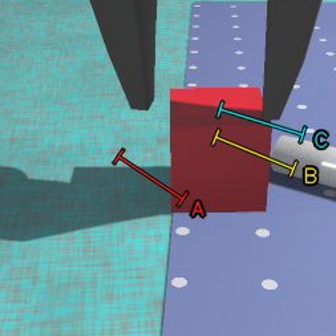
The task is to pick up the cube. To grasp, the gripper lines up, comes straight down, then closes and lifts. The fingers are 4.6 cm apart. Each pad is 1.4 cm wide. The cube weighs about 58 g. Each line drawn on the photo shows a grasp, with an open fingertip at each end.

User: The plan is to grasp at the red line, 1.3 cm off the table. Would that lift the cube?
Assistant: No.
